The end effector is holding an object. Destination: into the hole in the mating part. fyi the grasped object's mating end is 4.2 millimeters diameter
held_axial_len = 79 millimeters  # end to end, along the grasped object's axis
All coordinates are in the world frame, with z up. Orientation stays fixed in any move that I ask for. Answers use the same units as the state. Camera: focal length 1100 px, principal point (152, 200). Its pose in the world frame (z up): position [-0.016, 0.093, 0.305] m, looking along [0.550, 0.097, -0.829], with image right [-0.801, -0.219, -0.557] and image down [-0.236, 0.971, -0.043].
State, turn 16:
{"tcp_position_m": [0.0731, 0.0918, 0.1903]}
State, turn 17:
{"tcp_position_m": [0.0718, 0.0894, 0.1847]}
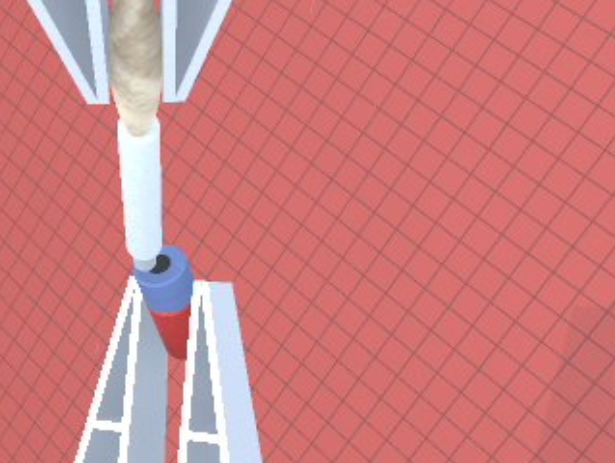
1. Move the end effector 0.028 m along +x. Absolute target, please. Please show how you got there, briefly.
Now at [0.0718, 0.0894, 0.1847]
Move by [0.0280, 0.0000, 0.0000]
x: 0.0718 + 0.0280 = 0.0998
y: 0.0894 + 0.0000 = 0.0894
z: 0.1847 + 0.0000 = 0.1847
=> [0.0998, 0.0894, 0.1847]
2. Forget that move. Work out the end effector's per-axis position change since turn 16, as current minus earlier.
[-0.0013, -0.0024, -0.0056]
